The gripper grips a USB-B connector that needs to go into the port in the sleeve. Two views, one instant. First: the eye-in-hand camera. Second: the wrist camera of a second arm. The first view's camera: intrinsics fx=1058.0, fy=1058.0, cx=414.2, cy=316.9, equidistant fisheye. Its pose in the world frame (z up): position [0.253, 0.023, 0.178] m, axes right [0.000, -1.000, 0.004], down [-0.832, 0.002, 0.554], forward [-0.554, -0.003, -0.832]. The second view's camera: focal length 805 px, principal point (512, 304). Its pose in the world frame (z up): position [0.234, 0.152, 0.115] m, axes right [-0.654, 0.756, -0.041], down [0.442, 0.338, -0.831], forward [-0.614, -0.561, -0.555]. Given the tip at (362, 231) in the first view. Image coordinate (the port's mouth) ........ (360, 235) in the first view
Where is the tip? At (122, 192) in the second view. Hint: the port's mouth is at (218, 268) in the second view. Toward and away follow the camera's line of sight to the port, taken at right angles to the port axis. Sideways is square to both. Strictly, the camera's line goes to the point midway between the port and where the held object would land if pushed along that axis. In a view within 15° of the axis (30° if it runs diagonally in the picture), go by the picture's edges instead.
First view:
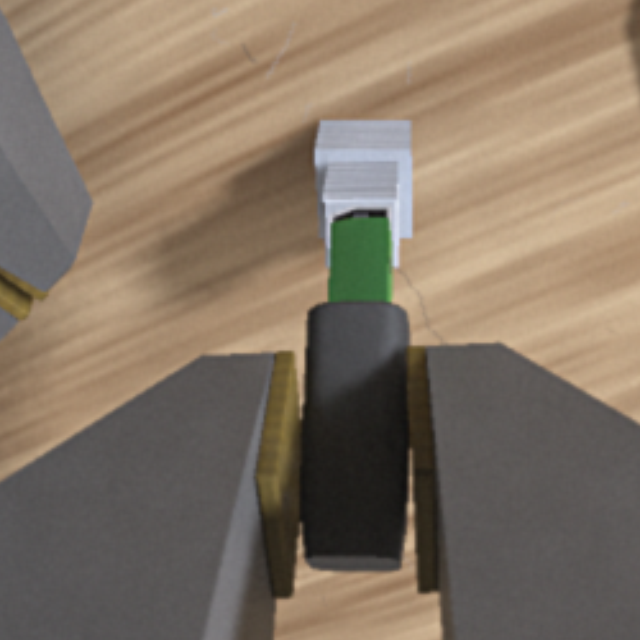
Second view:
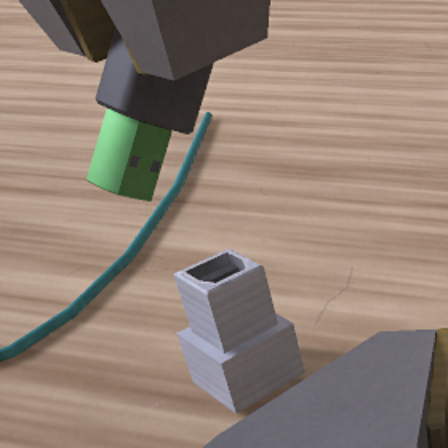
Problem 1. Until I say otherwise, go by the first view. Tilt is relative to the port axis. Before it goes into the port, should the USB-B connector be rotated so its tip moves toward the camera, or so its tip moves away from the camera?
It should be rotated so its tip moves away from the camera.
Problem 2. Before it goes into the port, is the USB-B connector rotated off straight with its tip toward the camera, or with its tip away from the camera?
It's rotated with its tip toward the camera.
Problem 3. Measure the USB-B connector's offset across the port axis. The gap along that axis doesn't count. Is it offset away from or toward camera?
Toward
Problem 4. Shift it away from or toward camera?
Away
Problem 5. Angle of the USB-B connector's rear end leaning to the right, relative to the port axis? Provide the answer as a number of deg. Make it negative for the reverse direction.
2.5
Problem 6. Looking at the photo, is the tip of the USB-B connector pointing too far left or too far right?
It's pointing too far left.
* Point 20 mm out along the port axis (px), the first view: (354, 310)
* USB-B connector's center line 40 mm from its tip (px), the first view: (353, 550)
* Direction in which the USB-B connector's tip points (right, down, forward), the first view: [0.01, -0.92, 0.38]
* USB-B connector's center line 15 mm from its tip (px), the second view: (149, 100)
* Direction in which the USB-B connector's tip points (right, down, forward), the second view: [-0.34, 0.93, 0.12]
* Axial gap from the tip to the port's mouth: 19.0 mm
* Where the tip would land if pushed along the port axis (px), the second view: (156, 293)
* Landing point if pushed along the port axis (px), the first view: (367, 165)
